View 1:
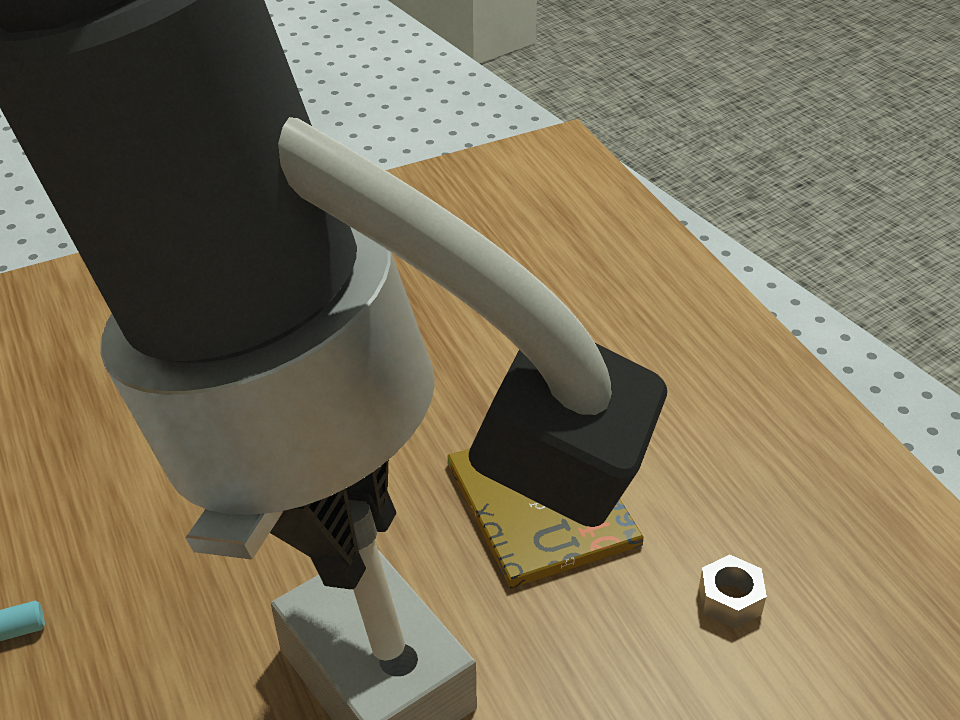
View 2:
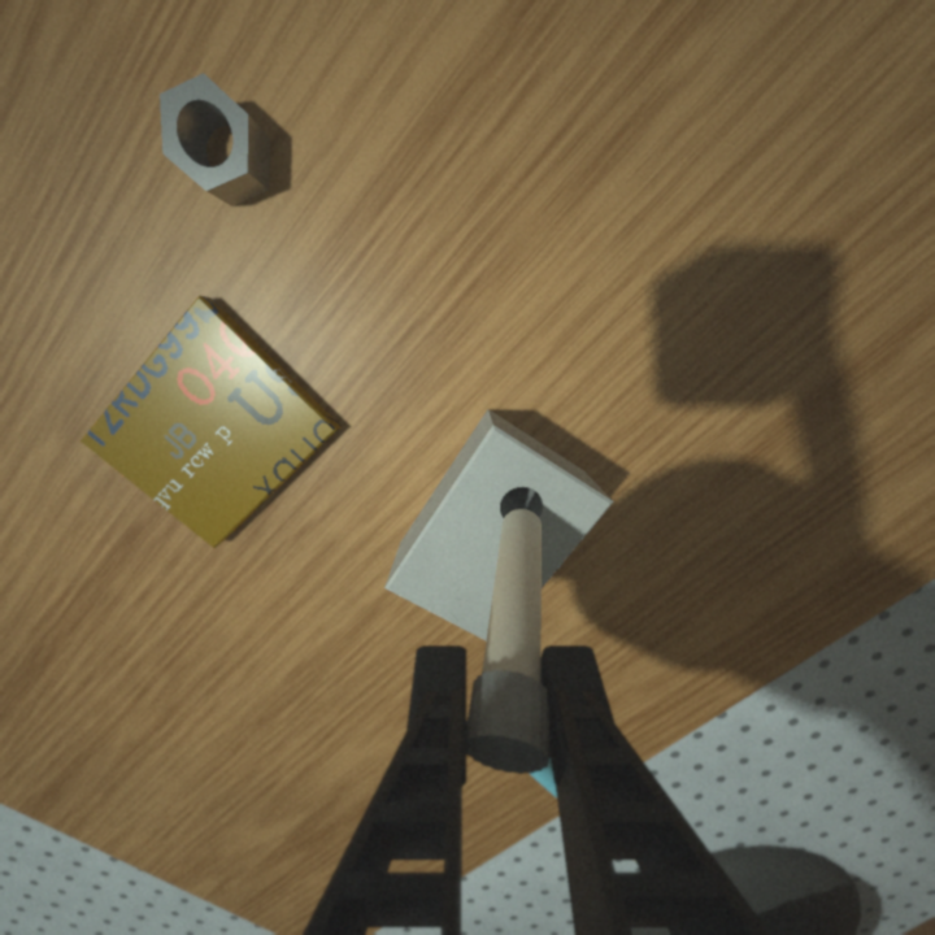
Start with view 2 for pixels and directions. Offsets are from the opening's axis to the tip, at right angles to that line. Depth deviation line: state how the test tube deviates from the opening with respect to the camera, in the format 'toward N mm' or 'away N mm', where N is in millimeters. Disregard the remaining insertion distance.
away 2.5 mm
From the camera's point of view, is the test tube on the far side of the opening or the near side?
The far side
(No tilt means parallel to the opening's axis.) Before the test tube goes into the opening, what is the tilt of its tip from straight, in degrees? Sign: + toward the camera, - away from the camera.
+11°
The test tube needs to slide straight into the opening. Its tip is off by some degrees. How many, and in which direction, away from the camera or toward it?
11 degrees, toward the camera.
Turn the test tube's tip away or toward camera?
away
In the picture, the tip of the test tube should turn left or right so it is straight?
left
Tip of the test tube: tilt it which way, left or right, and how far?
14° to the left
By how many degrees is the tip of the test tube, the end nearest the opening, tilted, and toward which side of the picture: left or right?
14° to the right
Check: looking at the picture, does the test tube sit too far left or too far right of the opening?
Too far left
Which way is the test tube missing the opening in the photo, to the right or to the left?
It's missing it to the left.
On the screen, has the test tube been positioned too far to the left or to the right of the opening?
It has been positioned too far to the left.
